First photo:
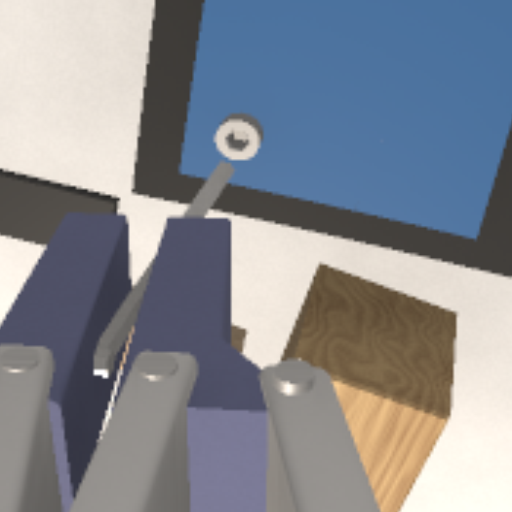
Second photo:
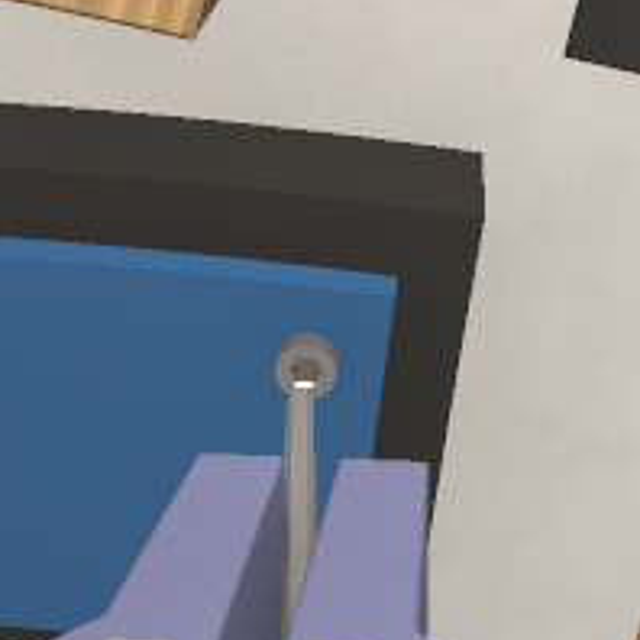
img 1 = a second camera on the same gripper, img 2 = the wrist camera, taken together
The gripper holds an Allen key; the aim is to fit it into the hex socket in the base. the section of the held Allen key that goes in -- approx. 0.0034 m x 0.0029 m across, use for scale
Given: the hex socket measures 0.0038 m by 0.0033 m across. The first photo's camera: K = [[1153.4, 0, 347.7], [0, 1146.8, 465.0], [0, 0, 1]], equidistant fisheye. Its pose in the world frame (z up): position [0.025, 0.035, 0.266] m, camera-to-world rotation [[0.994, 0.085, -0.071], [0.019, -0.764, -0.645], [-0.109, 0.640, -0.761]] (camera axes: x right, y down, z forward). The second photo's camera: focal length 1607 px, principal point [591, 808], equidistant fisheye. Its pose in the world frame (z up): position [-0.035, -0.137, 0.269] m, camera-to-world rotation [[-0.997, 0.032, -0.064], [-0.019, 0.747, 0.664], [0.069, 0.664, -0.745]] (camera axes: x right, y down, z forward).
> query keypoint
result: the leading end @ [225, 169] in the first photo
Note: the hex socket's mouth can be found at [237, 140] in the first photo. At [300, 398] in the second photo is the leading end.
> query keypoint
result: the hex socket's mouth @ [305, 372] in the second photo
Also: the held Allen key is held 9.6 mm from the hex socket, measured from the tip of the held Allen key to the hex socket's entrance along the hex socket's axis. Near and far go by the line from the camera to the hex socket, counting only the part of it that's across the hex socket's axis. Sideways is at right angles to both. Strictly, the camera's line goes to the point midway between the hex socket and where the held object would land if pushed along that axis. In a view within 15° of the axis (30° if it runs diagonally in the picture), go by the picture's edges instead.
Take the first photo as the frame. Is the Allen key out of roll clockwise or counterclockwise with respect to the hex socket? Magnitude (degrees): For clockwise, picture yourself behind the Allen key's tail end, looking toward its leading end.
Can't tell exactly from this view: probably between 19 degrees clockwise and 13 degrees counterclockwise. A closer look or another angle would help.
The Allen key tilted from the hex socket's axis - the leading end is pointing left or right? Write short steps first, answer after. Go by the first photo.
Leading end at [225, 169]
50 mm back along its center line: [122, 323]
If it were straight, that would be at [151, 331]
The difference has a component of 29.0 px left
At about 7.52 px/mm, that's 29.0 / 7.52 = 3.9 mm
Its tail end leans asin(3.9 / 50) = 4° that way, so its leading end points right
Answer: right
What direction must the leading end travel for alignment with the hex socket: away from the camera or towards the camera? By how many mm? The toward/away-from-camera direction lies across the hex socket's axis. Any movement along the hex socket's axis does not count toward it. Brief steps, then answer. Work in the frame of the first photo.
The first photo: leading end at [225, 169], hex socket at [237, 140]
The second photo: leading end at [300, 398], hex socket at [305, 372]
Let g be the gap along the axis, d the offset away from the first photo's camera, and s the offset to the right in the first photo
s ≈ 0.3 mm
In the first photo it looks 5.3 mm out along the axis: 0.45 g + 0.9 d = 5.3
In the second photo it looks 3.3 mm out along the axis: 0.45 g - 0.88 d - 0.17 s = 3.3
Solving: g = 9.6 mm, d = 1.1 mm
Answer: 1.1 mm towards
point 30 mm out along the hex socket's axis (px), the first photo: [199, 219]
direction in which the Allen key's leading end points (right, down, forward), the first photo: [0.18, -0.62, 0.76]
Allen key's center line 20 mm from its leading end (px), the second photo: [299, 482]
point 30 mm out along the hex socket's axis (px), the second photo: [284, 490]
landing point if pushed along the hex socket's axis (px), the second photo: [306, 364]
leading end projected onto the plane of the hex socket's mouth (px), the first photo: [236, 146]
